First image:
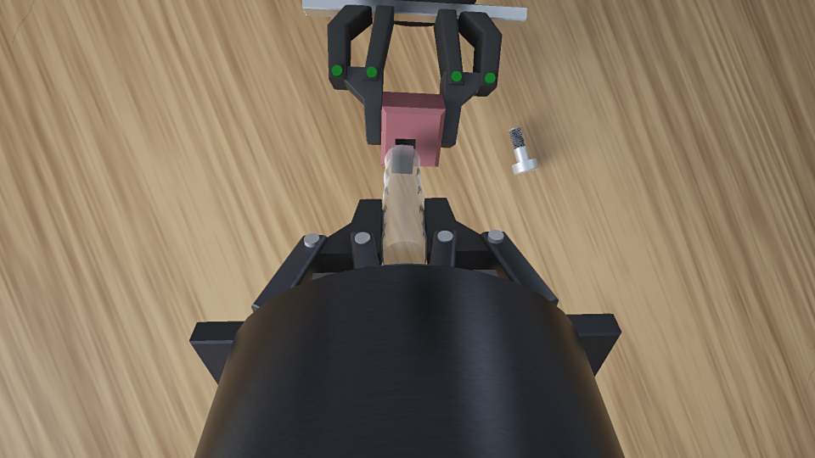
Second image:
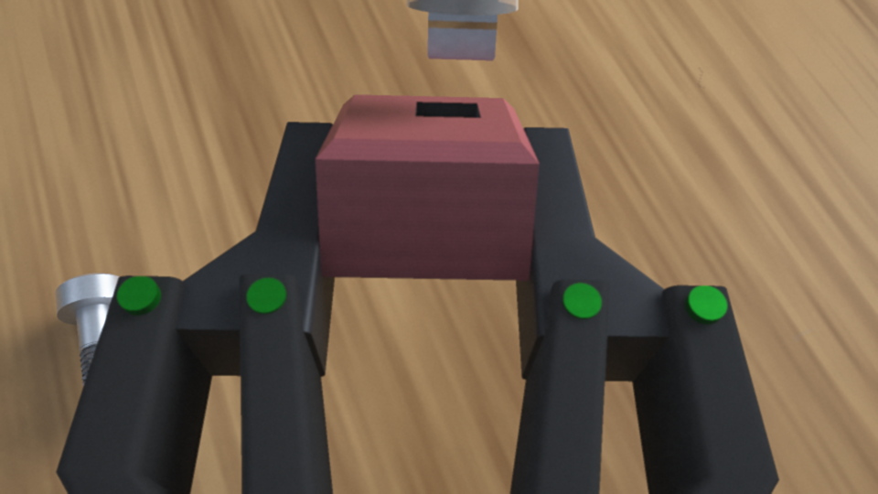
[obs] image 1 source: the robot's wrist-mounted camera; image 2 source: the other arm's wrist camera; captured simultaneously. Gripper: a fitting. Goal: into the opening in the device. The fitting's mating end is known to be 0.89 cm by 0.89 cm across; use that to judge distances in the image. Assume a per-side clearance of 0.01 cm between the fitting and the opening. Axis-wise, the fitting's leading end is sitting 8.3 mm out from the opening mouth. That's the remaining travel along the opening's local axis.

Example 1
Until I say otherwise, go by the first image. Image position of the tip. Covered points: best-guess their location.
(402, 154)

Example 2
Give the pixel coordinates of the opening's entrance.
(405, 148)

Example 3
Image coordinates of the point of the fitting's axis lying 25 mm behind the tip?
(402, 184)

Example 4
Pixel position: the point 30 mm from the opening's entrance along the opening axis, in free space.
(406, 185)

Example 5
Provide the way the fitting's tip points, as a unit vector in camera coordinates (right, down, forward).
[-0.02, -0.61, 0.79]

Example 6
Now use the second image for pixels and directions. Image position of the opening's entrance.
(447, 109)

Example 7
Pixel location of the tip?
(460, 53)

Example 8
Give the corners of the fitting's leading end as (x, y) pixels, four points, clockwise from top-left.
(430, 46), (489, 47), (492, 60), (429, 58)

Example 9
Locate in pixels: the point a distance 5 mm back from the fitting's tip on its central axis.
(461, 15)

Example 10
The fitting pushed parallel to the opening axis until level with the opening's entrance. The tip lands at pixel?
(458, 112)

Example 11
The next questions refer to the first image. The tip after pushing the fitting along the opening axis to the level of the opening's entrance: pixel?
(402, 144)

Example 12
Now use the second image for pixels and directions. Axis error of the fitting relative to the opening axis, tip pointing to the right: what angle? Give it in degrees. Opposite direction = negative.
0

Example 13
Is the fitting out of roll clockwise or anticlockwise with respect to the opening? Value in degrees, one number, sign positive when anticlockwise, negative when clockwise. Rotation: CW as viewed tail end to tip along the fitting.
-1

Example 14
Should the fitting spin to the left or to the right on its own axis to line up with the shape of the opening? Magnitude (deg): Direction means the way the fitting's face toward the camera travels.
1° right

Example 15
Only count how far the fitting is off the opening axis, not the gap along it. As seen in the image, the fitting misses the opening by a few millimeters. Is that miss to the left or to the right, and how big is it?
To the right, 2 mm

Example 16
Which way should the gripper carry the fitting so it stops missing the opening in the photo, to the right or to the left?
It should carry it to the left.

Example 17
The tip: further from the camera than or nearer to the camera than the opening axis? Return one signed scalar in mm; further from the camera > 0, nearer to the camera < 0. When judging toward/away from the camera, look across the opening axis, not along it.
-2

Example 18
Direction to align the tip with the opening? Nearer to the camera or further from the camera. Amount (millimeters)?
2 mm further

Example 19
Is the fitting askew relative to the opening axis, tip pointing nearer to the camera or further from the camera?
further

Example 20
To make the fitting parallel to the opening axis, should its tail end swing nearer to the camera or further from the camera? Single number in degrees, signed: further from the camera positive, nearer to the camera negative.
3
